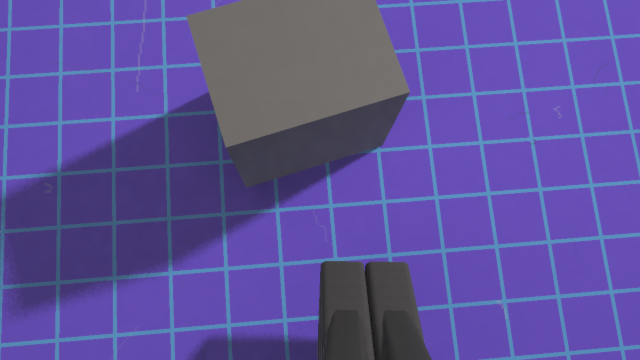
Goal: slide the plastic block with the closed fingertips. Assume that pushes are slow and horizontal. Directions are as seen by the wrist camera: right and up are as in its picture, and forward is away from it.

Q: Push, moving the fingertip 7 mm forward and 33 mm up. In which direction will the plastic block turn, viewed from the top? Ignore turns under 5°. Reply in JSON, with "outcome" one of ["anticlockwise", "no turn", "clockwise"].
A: {"outcome": "anticlockwise"}

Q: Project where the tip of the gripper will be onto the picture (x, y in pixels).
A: [359, 120]

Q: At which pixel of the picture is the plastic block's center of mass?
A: [298, 89]

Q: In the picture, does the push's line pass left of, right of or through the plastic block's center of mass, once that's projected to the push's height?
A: Right of it

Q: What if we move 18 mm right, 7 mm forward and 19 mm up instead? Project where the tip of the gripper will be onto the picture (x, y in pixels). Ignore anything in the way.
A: [455, 194]

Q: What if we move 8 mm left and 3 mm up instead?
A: [316, 289]

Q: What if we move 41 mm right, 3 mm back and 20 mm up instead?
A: [603, 191]

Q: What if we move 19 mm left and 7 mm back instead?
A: [248, 314]
